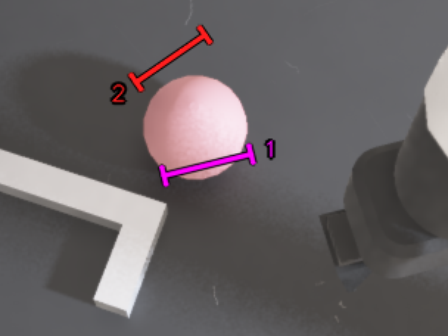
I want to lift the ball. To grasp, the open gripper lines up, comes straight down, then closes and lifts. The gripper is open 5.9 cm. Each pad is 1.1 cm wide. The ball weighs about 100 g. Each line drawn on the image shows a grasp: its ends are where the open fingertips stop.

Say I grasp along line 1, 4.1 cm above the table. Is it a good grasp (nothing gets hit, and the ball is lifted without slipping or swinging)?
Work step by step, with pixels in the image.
Open fingertips: (163, 175) and (251, 154)
Way in: clear.
The fingers overlap it by 1.7 cm from their tips.
They only catch its edge, so the first finger pushes it aside.
Answer: No
